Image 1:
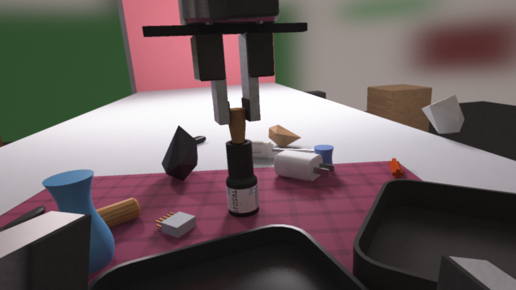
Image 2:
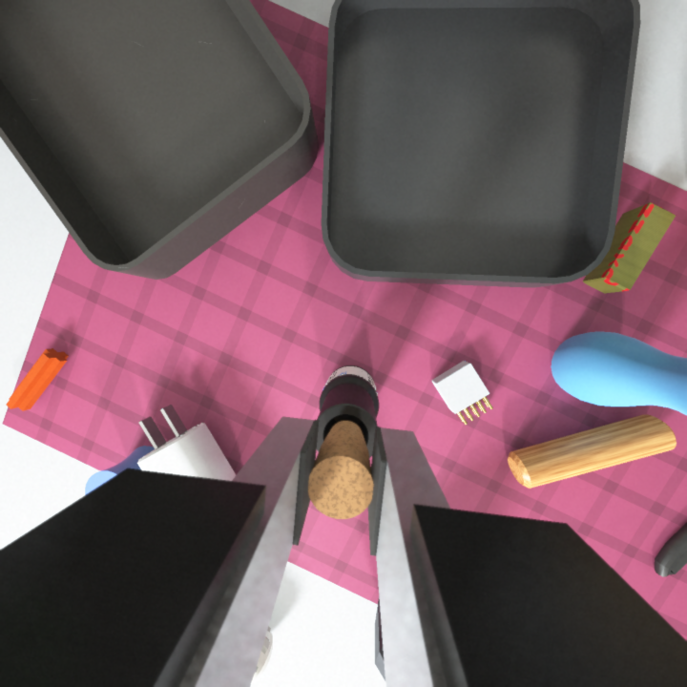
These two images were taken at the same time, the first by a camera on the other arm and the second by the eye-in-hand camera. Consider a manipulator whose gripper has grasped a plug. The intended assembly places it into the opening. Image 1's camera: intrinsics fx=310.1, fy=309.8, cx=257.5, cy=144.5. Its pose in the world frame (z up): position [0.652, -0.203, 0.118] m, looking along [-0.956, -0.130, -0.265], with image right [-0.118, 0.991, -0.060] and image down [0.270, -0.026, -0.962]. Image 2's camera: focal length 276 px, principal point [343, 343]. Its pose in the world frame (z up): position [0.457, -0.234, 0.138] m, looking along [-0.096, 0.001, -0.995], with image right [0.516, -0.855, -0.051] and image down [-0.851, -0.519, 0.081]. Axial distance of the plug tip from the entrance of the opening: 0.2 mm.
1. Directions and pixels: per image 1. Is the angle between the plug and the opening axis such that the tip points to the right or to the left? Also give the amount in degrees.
0°

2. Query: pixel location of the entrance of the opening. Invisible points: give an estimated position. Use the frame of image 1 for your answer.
[238, 141]

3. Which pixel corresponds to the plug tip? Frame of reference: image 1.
[238, 141]

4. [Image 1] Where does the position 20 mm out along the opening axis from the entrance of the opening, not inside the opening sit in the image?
[236, 116]

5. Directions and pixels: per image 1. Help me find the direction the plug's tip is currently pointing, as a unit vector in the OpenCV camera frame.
[0.06, 0.96, 0.26]

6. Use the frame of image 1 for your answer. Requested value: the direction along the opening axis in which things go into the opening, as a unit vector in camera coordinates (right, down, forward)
[0.06, 0.96, 0.26]

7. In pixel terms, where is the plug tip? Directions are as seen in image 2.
[346, 436]

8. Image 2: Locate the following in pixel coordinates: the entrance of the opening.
[345, 436]

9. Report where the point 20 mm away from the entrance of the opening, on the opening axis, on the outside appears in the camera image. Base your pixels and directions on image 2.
[342, 472]

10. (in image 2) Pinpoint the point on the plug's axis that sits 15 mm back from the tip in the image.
[343, 462]

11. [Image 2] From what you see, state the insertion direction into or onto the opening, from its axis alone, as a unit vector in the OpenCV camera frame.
[0.05, -0.08, 1.00]

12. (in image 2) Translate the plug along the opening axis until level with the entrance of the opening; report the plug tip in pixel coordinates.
[346, 436]

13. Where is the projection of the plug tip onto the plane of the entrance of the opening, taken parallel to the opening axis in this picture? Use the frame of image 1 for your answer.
[238, 142]
